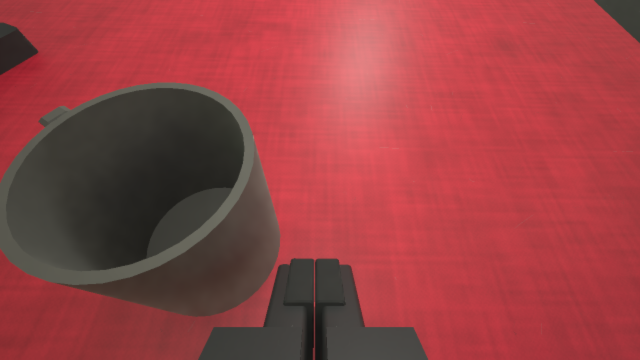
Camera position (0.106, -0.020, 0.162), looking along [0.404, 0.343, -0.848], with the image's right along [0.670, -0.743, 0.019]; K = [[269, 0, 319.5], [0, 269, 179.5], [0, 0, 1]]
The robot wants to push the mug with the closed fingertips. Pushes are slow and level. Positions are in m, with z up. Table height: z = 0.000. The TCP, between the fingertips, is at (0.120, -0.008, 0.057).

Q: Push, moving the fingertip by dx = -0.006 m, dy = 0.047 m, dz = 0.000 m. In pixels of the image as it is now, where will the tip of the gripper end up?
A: (222, 220)

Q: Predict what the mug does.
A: It slides along with almost no turn.
